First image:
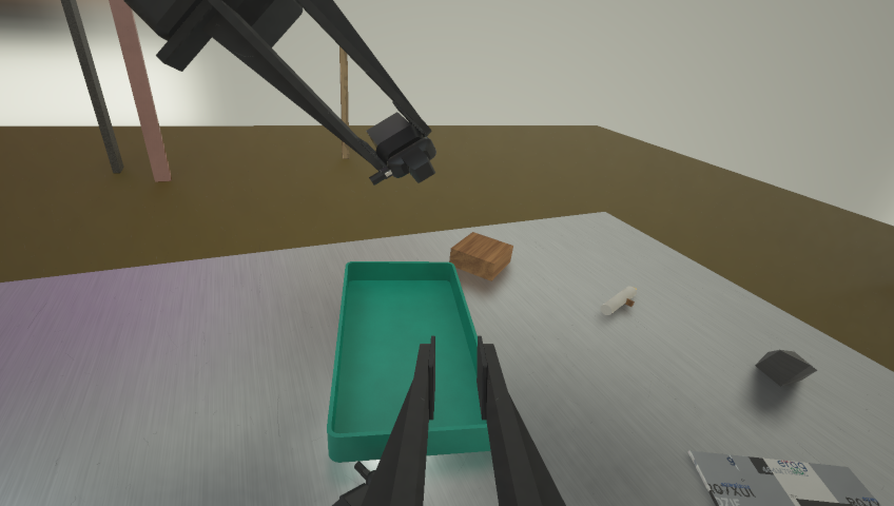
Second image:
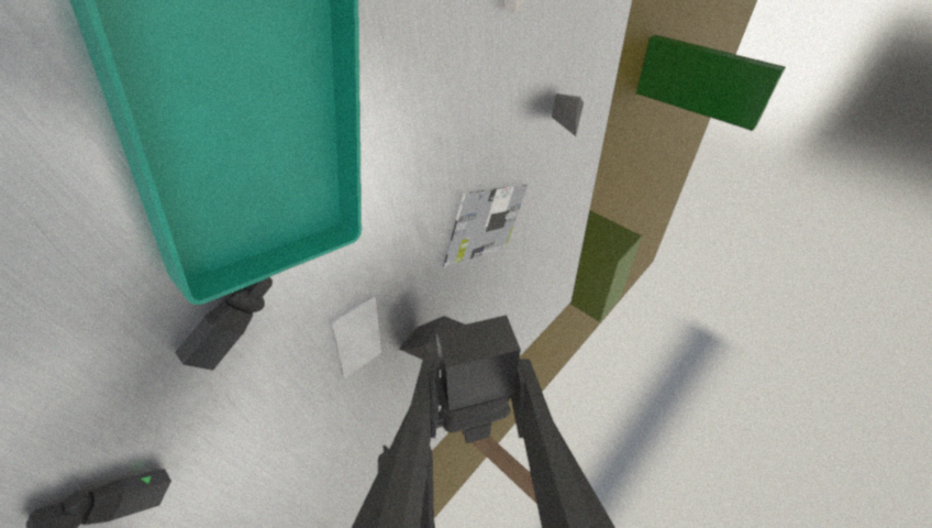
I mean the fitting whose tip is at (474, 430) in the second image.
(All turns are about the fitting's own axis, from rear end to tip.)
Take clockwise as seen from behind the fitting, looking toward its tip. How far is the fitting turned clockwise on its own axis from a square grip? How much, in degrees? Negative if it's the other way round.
-15.4
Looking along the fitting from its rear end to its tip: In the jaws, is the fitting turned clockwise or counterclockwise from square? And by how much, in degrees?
counterclockwise, 15.4°
